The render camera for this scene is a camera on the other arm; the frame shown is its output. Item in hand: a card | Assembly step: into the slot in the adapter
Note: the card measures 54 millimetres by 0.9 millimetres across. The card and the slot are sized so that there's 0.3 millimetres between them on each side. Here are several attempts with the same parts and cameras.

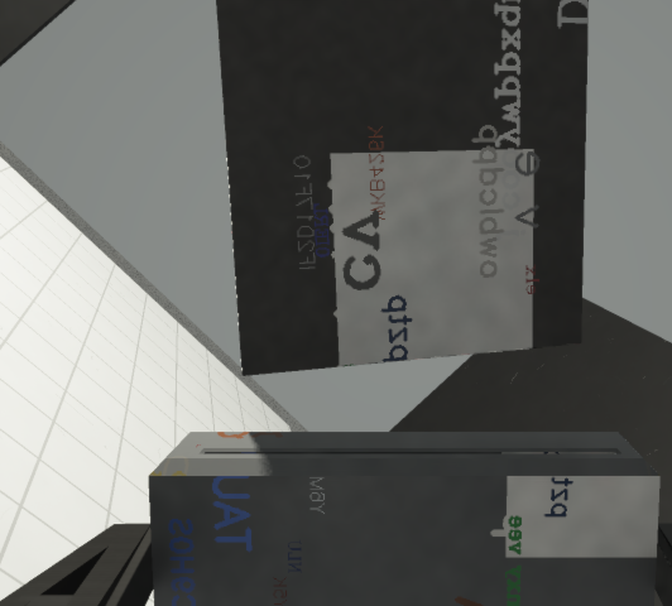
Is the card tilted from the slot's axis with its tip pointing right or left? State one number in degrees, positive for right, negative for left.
1
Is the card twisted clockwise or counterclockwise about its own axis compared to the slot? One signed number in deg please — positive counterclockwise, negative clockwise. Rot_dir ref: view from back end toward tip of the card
15
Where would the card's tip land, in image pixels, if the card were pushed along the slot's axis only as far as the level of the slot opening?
[420, 414]

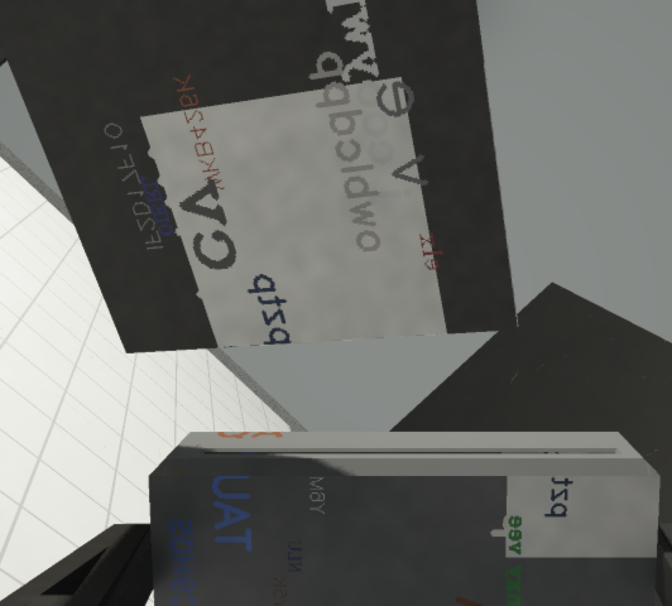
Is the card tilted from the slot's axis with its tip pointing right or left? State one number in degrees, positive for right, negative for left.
11
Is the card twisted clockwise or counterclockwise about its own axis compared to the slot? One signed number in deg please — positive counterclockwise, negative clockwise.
-13
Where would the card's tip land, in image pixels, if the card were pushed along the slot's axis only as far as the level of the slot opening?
[311, 451]
